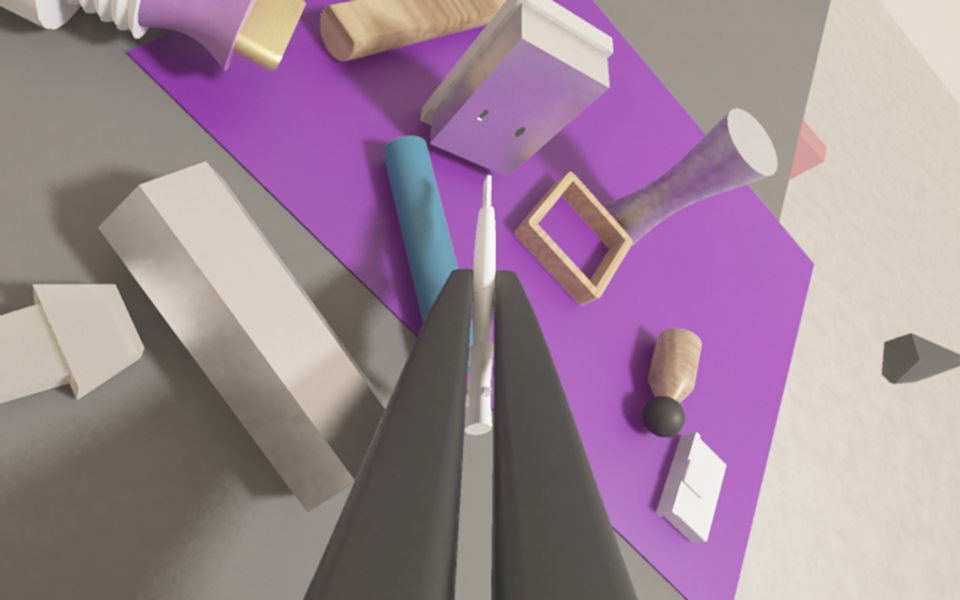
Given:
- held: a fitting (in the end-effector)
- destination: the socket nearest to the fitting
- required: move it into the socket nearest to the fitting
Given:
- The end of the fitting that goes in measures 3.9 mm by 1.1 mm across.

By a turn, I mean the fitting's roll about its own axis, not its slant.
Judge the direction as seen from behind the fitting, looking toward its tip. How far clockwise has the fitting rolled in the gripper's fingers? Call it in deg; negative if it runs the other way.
16
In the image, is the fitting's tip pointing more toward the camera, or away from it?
Away
